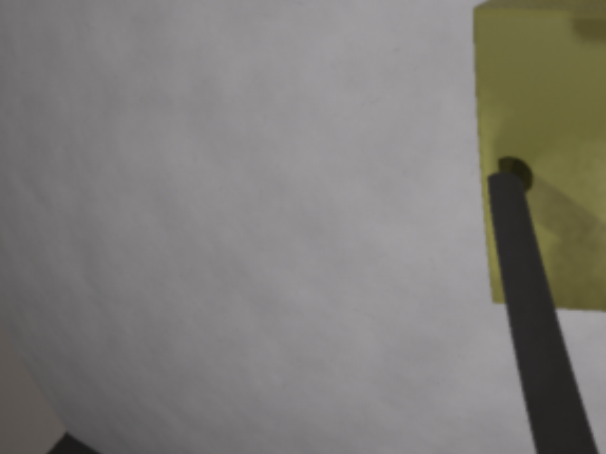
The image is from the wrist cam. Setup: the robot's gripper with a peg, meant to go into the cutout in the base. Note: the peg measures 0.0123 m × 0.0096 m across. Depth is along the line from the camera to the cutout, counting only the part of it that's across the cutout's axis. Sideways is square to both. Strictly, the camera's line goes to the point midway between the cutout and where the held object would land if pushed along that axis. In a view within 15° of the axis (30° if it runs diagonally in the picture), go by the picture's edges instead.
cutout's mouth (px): (511, 177)
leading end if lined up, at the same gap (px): (504, 192)
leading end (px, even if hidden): (501, 189)
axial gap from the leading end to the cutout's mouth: 9 mm
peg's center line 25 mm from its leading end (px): (512, 251)
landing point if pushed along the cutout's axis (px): (508, 174)
